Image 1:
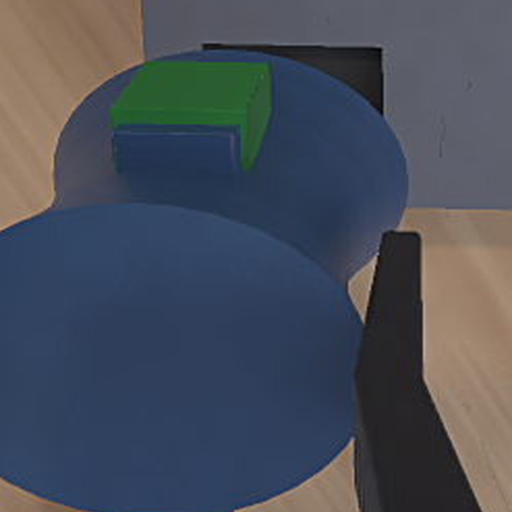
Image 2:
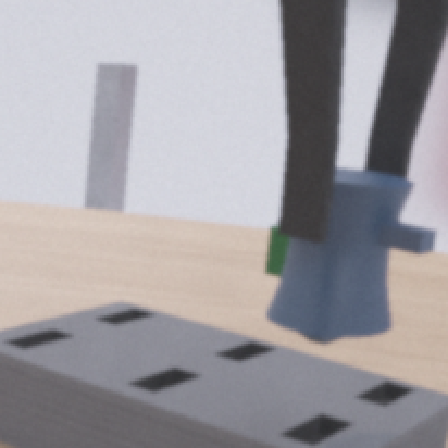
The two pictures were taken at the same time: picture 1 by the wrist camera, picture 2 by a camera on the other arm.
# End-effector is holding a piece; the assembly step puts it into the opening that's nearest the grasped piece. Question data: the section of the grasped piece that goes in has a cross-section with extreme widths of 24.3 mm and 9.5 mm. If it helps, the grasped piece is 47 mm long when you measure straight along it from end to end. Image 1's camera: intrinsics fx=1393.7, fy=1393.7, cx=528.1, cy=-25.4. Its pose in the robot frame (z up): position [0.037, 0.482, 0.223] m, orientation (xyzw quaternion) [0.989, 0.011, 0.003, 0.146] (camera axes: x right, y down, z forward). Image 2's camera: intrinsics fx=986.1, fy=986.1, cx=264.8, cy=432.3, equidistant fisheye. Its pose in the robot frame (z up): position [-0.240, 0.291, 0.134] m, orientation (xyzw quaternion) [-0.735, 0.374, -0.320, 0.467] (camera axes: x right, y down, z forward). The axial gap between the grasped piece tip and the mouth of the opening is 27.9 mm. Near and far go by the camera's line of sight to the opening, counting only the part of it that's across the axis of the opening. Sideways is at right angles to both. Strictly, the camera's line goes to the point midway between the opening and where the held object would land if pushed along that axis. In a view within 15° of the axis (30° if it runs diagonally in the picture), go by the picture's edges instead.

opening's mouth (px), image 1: x=293, y=82
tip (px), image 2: x=326, y=339
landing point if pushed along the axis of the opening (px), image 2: x=313, y=430
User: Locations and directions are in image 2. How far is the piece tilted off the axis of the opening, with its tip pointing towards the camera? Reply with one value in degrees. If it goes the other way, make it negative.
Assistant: 0
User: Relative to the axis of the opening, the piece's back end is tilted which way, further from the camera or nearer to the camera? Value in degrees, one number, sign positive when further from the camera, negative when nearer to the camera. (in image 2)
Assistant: 0
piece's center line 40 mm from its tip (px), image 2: x=347, y=200
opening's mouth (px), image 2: x=317, y=429
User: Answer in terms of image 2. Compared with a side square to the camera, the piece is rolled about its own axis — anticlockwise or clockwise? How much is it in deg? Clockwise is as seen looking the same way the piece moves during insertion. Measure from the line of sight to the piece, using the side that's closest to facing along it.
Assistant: clockwise, 26°
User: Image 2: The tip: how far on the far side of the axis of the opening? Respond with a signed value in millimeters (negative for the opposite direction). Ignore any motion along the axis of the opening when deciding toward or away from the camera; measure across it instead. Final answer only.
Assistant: -1.9
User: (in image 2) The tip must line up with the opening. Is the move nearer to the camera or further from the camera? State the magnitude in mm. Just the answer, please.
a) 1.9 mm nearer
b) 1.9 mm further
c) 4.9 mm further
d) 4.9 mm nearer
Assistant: b
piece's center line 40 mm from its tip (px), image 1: x=162, y=327
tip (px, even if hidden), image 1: x=241, y=159
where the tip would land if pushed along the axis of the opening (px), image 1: x=278, y=79
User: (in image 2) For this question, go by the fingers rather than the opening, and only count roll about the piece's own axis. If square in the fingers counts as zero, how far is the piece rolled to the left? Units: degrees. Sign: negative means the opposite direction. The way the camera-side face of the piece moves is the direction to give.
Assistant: 0
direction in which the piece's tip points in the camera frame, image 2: [-0.12, 0.93, 0.36]
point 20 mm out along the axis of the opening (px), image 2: x=327, y=364
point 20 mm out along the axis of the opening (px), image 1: x=269, y=137
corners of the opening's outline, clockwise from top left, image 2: x=279, y=434, x=321, y=413, x=354, y=423, x=313, y=446
